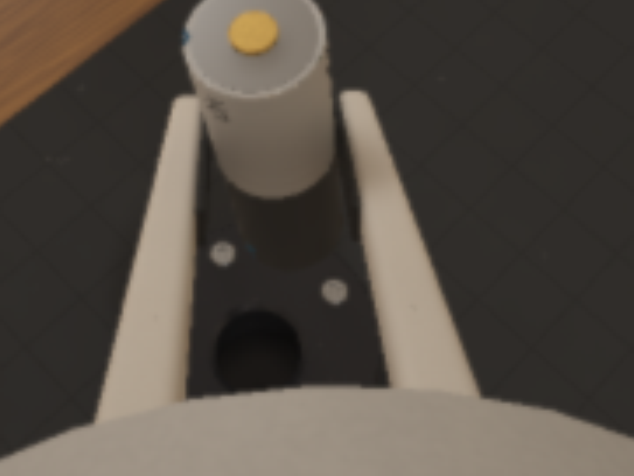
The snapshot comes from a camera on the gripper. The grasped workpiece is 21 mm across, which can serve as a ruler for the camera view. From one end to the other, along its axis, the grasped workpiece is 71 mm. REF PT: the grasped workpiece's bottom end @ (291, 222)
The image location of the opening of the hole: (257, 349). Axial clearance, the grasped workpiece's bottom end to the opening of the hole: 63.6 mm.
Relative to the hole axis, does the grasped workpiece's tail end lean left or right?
Left

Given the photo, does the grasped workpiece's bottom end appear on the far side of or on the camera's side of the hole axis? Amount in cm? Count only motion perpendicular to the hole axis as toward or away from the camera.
0.78 cm to the far side

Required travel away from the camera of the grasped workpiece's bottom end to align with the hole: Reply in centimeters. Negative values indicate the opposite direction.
-0.78
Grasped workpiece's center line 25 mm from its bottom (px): (280, 169)
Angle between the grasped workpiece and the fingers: 54.2 degrees
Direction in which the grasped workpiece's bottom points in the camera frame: [0.07, 0.49, 0.87]
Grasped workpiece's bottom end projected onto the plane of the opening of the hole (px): (287, 319)
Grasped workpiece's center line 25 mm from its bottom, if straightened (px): (293, 169)
